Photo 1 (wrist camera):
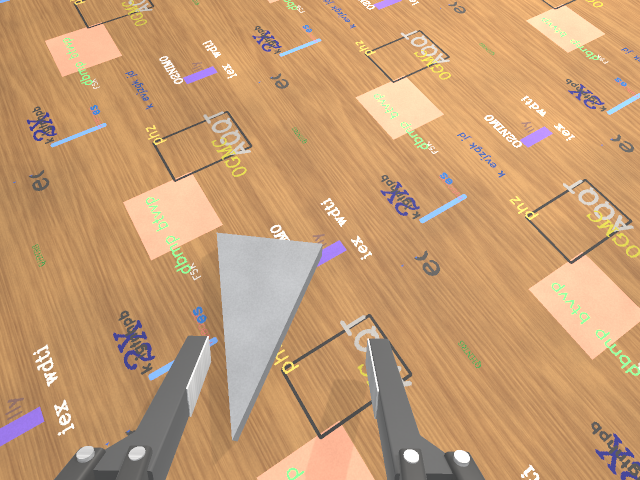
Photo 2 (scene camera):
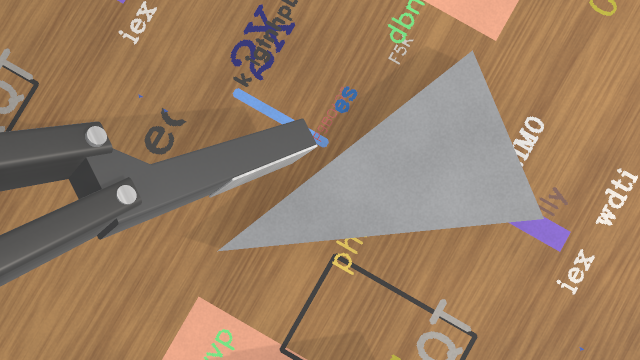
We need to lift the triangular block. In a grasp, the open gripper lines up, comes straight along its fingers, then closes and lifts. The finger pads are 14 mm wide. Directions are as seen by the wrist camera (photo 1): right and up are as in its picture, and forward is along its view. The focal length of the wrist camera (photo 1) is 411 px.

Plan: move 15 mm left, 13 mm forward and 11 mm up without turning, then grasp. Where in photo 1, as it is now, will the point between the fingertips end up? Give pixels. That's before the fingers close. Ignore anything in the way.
[258, 320]

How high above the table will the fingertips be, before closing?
10 mm

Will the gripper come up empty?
No.
